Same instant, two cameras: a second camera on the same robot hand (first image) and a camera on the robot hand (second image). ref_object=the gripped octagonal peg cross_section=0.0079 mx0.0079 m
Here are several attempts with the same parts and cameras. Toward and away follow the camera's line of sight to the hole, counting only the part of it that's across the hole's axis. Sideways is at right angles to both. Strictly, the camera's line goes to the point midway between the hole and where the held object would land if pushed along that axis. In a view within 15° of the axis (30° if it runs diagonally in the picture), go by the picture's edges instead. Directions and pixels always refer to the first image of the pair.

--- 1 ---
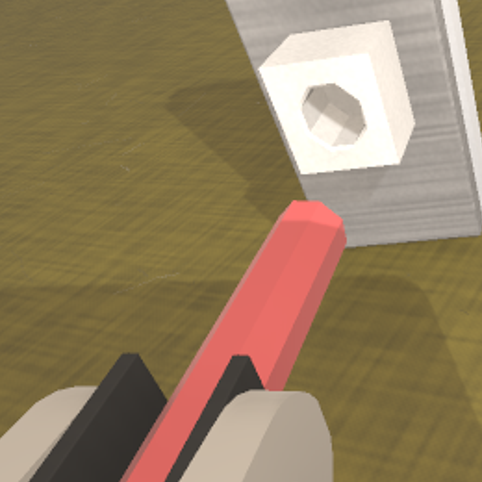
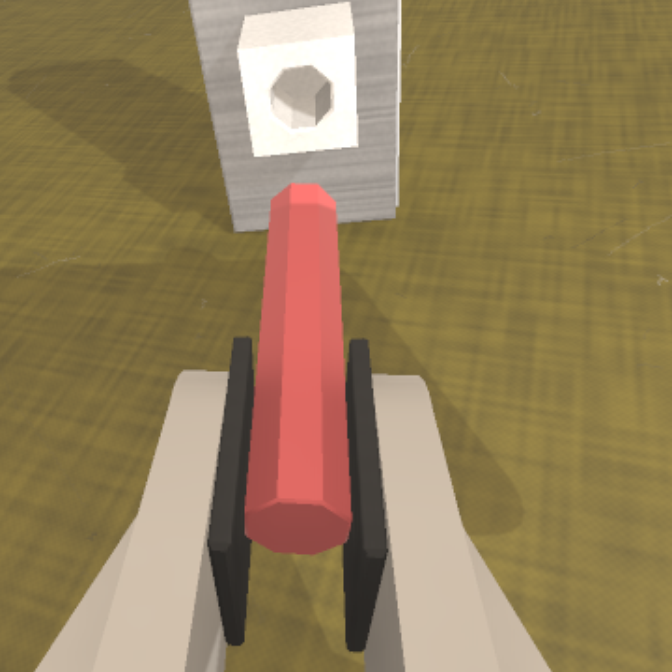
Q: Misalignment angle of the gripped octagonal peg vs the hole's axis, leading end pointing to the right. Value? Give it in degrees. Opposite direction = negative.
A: 0
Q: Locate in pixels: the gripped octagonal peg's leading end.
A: (314, 228)
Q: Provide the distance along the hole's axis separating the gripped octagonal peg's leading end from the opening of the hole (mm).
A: 17.0 mm

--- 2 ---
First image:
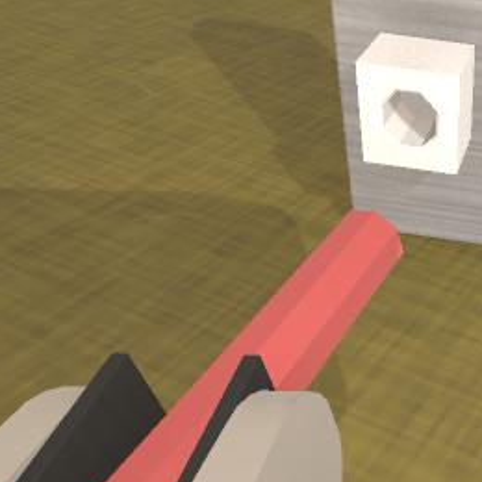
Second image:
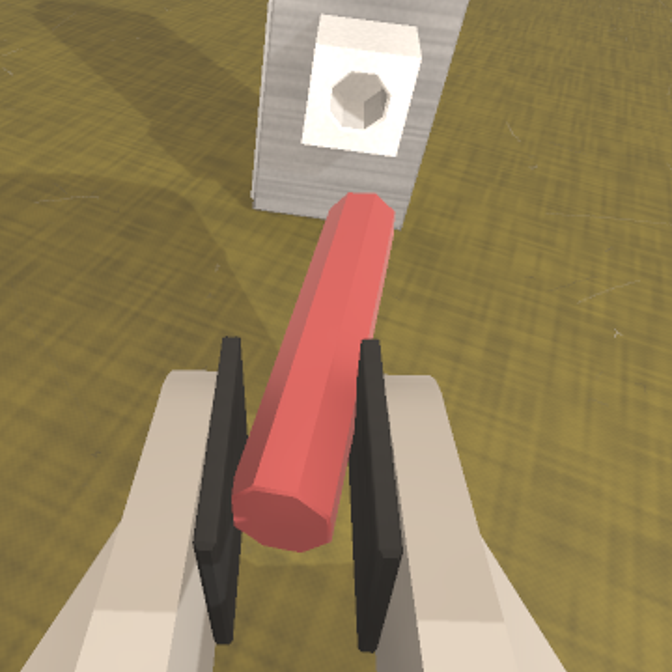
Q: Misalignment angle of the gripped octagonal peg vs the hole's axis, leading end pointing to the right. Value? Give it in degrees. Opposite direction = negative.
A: 7
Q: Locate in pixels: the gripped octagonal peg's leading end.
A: (372, 238)
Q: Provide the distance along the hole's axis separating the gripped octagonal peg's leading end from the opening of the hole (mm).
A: 25.9 mm

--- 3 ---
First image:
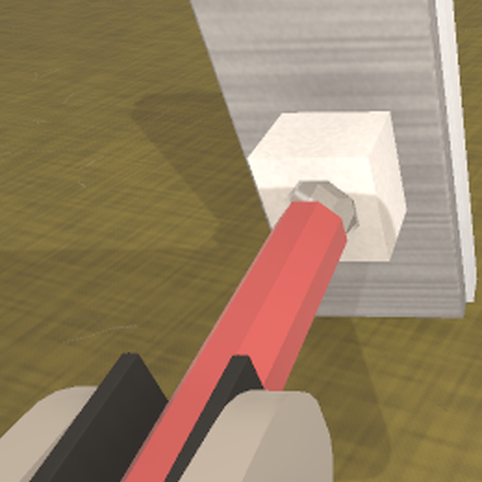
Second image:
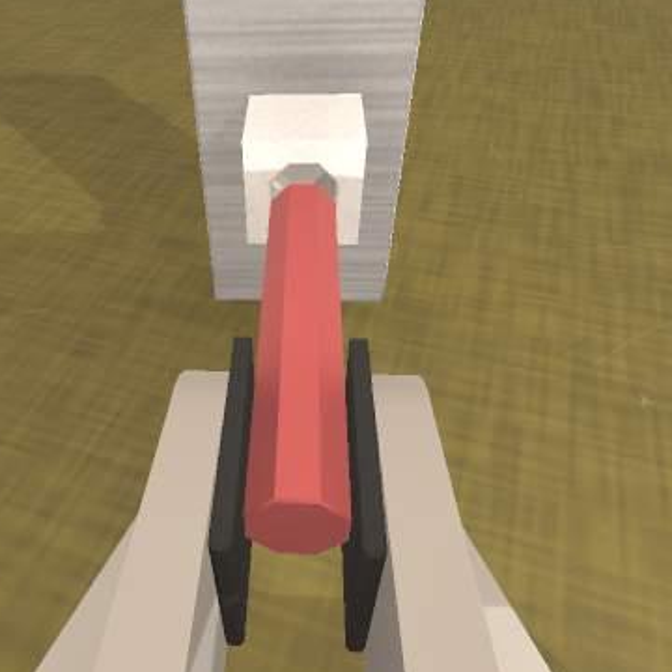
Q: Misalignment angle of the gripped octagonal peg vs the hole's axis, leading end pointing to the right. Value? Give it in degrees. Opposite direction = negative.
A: 0
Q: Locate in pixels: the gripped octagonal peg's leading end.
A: (314, 228)
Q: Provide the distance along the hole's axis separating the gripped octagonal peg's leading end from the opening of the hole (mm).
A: 3.8 mm

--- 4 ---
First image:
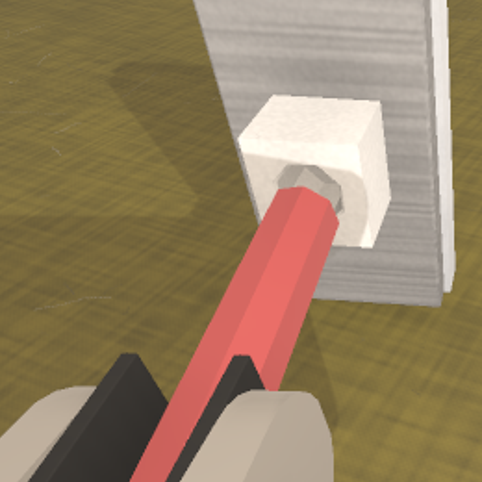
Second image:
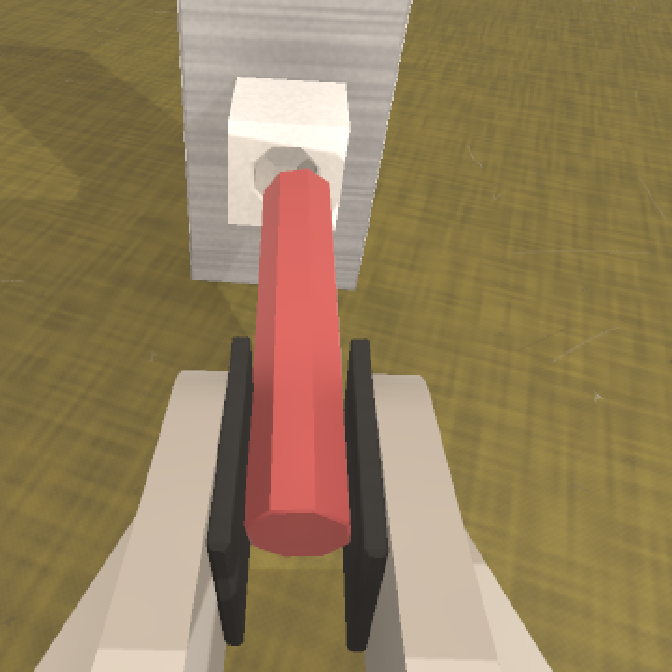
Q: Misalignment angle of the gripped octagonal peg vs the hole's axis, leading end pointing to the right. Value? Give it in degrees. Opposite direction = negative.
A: -3
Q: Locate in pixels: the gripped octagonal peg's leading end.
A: (304, 214)
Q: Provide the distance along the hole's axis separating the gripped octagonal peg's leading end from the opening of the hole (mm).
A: 6.8 mm
